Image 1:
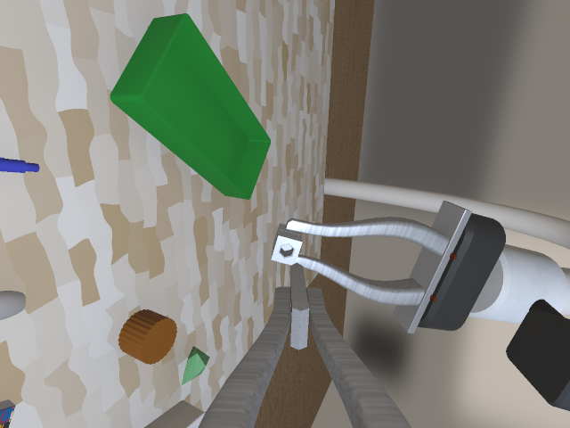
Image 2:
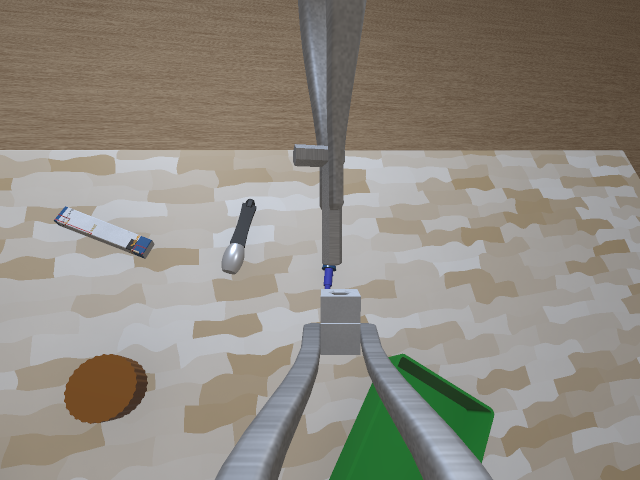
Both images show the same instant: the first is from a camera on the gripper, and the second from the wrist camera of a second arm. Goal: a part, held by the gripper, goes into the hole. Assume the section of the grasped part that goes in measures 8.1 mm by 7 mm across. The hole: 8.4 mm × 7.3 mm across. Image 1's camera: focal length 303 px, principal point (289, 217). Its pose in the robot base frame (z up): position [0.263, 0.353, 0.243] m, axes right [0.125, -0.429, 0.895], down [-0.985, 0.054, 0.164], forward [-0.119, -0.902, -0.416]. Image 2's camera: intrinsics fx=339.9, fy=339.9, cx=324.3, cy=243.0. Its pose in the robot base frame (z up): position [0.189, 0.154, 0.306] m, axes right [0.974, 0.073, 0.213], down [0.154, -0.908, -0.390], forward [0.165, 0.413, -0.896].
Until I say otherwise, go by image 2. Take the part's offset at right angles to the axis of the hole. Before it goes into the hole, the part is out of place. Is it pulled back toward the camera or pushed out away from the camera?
Pulled back

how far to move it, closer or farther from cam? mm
farther, 6.9 mm

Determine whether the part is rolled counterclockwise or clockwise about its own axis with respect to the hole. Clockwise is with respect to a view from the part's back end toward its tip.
counterclockwise

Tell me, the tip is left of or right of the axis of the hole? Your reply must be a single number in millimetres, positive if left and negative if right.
+3.2

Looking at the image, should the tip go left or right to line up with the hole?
right
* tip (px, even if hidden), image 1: (296, 268)
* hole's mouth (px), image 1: (286, 251)
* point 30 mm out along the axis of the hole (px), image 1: (286, 274)
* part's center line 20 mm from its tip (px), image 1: (297, 287)
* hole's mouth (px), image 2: (339, 292)
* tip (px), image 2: (332, 264)
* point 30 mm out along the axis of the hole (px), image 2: (340, 220)
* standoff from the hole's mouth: 12.7 mm
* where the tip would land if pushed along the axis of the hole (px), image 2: (331, 296)
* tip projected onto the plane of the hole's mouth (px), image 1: (296, 259)
